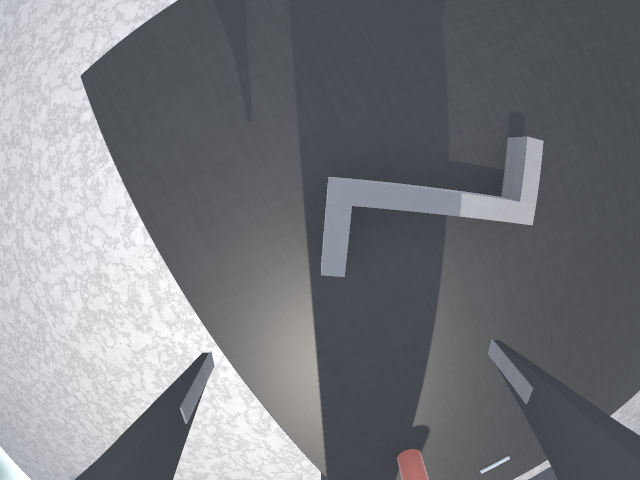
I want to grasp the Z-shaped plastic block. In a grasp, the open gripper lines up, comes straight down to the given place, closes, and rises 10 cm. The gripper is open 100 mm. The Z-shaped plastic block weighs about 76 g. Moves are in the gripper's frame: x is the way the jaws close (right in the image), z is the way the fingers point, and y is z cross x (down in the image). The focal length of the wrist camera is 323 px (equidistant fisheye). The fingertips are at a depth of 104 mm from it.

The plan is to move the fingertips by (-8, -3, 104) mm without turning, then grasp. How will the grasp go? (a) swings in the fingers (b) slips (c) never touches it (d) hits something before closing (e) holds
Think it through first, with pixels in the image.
Open fingertips: (249, 261) and (404, 257)
Their height above the table: 16 mm
Way in: clear.
The fingers overlap it by 10 mm from their tips.
Width at the pads: 14 mm
Once gripped, the pads press on it about 5° from head-on.
Weight: about 76 g
Center of mass: (437, 200), 77 mm horizontally from the middle of where it's gripped
The pads can hold that.
Answer: e

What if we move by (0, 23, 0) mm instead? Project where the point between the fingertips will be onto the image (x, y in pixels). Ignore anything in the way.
(355, 407)

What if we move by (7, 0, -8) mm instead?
(379, 372)

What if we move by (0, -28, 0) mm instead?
(358, 283)

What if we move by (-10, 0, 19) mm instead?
(327, 333)
